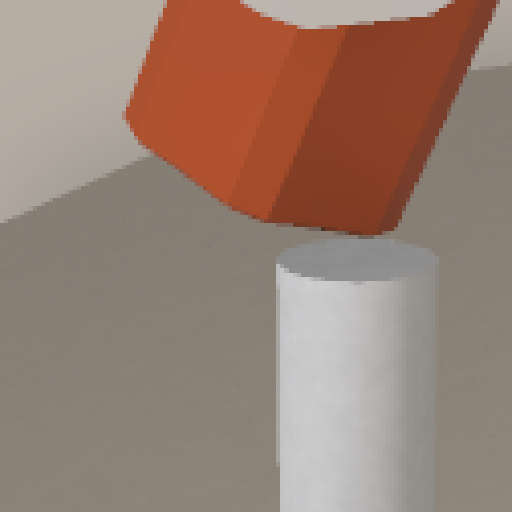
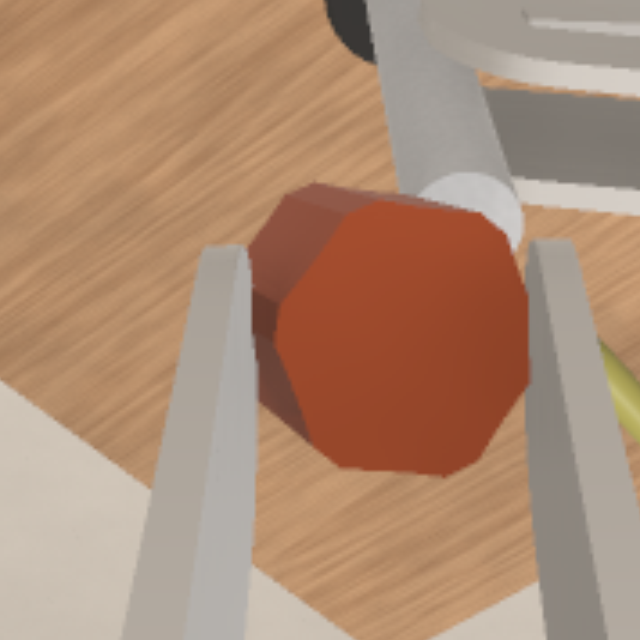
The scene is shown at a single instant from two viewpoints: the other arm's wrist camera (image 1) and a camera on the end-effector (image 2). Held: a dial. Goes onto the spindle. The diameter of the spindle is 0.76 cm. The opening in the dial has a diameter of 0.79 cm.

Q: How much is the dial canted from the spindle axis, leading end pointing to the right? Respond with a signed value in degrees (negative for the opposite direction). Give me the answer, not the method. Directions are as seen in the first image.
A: -22
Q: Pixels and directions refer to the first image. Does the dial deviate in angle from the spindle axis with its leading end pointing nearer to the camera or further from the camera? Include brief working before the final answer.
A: If it were straight, the dial would be seen about 78° from end-on
It's seen about 67° from end-on
Its back end leans 78 - 67 = 11° nearer to the camera, so its leading end points further from the camera
=> further
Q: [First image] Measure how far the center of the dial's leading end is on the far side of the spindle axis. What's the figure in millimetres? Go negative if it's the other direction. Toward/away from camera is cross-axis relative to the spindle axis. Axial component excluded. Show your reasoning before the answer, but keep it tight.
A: The first image: leading end at (266, 155), spindle at (357, 259)
The second image: leading end at (341, 303), spindle at (465, 226)
Let g be the gap along the axis, d the offset away from the first image's camera, and s the offset to the right in the first image
s ≈ -4.4 mm
In the first image it looks 5.2 mm out along the axis: 0.96 g + 0.27 d + 0.01 s = 5.2
In the second image it looks -8.7 mm across the axis (right is positive): -0.93 d + 0.36 s = -8.7
Solving: g = 3.3 mm, d = 7.7 mm
=> 7.7
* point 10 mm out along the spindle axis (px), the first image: (357, 46)
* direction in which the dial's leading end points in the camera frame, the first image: [-0.38, 0.83, 0.41]
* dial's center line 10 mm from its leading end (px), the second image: (389, 327)
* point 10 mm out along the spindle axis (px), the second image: (484, 303)
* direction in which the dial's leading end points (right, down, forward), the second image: [-0.31, 0.09, 0.95]
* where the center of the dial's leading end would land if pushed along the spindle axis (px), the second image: (339, 277)
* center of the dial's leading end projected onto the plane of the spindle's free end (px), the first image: (267, 219)
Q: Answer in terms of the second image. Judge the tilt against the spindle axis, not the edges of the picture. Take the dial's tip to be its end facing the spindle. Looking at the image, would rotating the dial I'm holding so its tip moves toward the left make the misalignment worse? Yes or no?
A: Yes
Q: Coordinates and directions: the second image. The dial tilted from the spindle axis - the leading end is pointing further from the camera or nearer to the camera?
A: further
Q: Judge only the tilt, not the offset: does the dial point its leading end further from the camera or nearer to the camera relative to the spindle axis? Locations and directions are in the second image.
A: further
